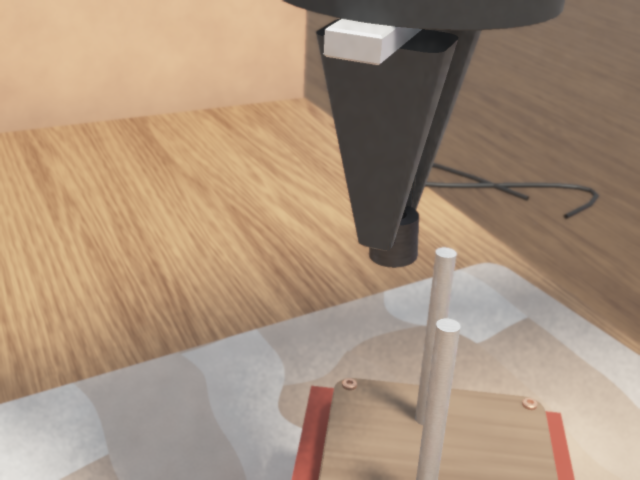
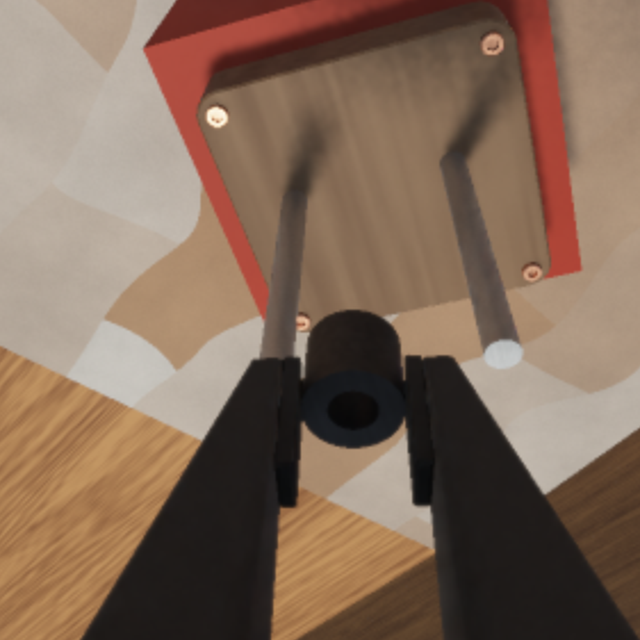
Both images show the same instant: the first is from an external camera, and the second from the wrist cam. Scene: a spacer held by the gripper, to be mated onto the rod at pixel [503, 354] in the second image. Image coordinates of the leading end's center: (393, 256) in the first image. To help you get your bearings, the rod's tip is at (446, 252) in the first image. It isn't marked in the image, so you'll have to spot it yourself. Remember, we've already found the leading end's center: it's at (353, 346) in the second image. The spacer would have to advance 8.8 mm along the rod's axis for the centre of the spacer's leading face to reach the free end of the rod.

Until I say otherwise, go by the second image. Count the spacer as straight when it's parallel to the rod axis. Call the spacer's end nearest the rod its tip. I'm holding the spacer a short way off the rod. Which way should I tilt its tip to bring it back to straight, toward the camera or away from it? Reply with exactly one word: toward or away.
toward
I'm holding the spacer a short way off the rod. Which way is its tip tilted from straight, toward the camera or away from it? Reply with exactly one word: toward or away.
away
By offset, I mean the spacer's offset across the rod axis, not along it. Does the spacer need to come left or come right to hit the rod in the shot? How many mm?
Right, 22.6 mm
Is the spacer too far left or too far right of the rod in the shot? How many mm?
Left, 22.6 mm
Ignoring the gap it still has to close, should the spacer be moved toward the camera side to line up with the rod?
No
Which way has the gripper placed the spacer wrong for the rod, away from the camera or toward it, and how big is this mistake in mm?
Toward the camera, 14.0 mm.
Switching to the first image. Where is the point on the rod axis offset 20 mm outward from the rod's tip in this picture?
(453, 193)
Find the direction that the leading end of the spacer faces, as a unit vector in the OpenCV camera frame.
[0.02, 0.88, 0.47]
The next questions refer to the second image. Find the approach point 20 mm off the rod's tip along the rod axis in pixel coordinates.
(529, 454)
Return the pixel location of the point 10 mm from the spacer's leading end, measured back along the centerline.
(353, 394)
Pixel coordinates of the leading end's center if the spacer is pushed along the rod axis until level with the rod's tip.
(353, 307)
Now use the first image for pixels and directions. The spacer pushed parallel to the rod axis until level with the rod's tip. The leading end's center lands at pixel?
(390, 282)
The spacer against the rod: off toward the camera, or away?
toward the camera
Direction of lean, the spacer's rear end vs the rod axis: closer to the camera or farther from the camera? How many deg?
0°
